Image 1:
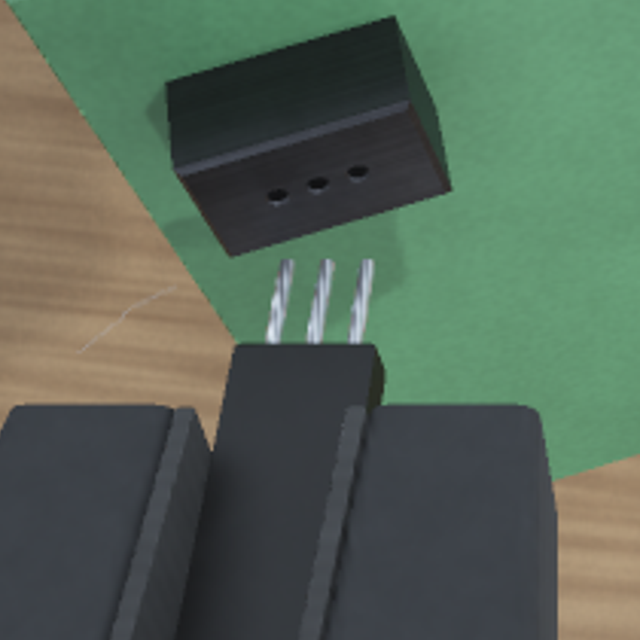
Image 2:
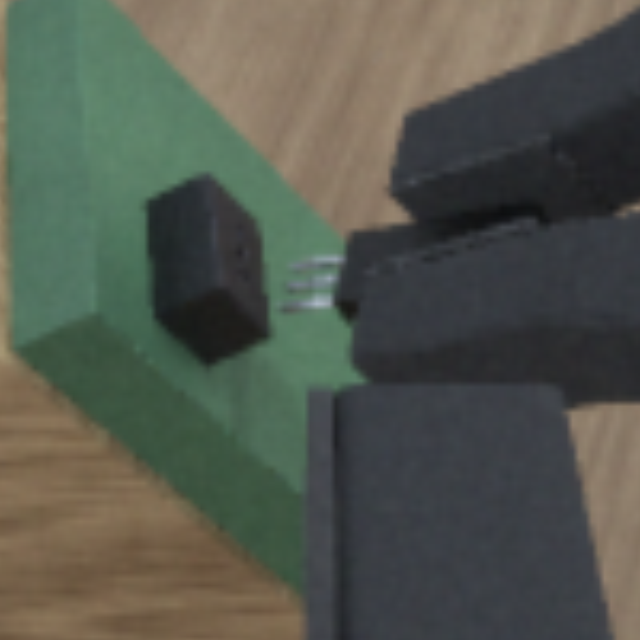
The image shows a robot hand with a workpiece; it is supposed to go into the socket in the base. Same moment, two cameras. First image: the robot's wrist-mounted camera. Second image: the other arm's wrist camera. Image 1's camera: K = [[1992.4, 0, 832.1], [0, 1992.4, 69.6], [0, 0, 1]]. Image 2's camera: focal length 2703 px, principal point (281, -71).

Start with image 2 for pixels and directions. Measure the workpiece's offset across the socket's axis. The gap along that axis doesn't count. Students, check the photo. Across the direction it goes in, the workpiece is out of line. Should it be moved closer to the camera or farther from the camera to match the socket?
Closer
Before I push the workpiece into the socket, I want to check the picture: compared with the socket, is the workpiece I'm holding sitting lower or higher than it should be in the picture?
lower
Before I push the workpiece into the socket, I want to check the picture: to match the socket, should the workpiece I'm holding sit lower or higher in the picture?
higher
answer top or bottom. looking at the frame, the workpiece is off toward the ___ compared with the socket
bottom
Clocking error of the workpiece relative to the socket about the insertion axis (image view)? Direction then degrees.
CW 7 deg
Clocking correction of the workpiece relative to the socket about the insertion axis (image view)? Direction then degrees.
CCW 7 deg
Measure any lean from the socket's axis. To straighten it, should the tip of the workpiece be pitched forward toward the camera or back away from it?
The tip should be pitched forward toward the camera.
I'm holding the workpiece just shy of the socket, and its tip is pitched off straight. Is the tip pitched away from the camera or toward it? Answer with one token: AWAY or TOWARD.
AWAY
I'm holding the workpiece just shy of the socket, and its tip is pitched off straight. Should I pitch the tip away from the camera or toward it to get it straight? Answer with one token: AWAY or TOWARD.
TOWARD
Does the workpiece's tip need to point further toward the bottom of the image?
Yes
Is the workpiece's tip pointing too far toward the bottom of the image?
No
